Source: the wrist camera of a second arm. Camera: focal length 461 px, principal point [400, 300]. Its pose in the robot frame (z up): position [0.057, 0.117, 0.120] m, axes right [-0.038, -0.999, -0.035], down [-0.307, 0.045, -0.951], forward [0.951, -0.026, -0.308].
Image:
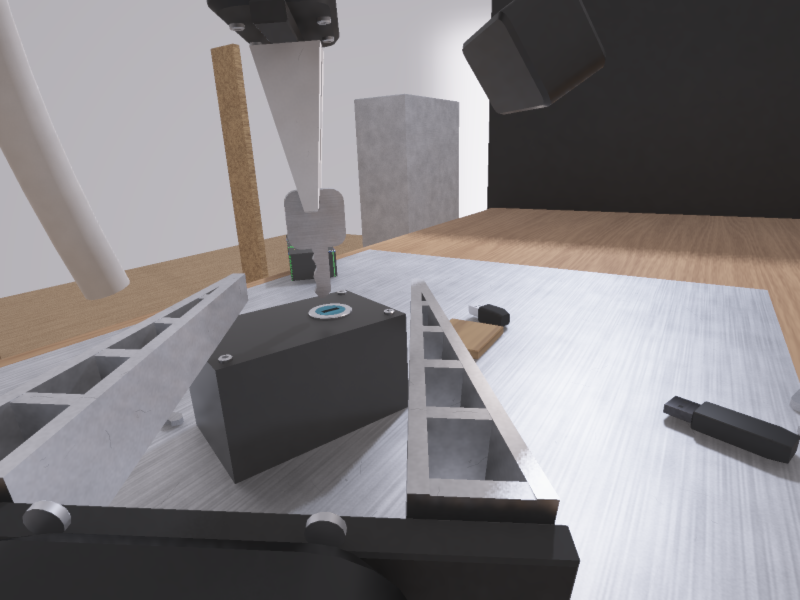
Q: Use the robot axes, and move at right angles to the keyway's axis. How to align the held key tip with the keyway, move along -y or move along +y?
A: -y
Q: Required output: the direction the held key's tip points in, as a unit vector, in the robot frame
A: [0.06, 0.01, -1.00]
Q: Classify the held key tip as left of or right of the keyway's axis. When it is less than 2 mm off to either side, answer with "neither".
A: left
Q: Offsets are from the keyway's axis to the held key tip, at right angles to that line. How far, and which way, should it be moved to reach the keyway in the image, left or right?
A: 3.1 mm right
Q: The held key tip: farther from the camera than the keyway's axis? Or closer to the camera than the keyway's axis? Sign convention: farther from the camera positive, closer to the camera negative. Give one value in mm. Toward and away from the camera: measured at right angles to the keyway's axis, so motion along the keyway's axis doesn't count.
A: -1.7
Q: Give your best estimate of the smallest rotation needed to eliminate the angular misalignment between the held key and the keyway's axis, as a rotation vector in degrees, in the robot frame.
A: [-1, 3, 0]
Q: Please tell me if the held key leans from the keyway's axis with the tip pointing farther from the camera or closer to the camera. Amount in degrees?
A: farther, 3°
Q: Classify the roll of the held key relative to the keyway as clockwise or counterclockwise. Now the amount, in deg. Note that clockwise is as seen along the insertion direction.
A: clockwise, 21°
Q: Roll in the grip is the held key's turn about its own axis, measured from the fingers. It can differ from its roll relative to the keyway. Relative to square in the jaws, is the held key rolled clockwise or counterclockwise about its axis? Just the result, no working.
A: counterclockwise
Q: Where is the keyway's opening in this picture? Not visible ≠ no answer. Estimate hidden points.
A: [330, 310]
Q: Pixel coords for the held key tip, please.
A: [322, 296]
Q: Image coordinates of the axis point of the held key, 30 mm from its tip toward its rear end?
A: [316, 232]
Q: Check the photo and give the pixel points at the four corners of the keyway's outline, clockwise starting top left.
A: [320, 311], [336, 307], [340, 308], [323, 313]
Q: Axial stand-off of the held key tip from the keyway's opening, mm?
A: 7.3 mm
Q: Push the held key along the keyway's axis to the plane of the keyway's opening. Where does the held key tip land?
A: [323, 311]
